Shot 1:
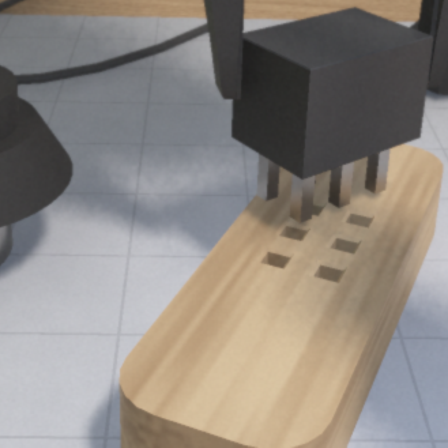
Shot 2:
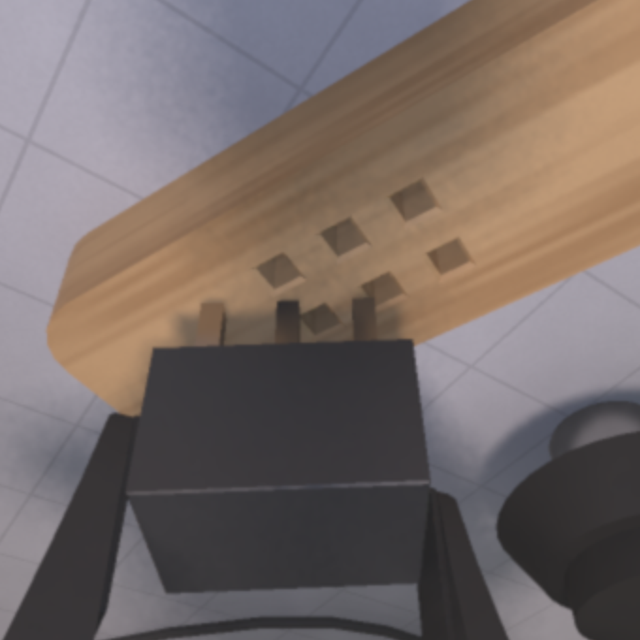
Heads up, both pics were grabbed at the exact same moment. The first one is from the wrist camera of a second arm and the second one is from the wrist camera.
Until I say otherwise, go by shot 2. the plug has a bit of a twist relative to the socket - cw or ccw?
cw

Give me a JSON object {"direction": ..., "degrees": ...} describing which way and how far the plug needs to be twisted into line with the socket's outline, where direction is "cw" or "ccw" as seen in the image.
{"direction": "ccw", "degrees": 30}

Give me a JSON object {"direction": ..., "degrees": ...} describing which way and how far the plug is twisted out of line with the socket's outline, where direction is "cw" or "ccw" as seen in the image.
{"direction": "cw", "degrees": 30}

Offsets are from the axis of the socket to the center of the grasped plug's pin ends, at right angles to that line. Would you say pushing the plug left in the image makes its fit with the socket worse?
Yes

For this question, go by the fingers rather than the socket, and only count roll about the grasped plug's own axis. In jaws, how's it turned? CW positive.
-25°

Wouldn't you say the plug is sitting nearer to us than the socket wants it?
No
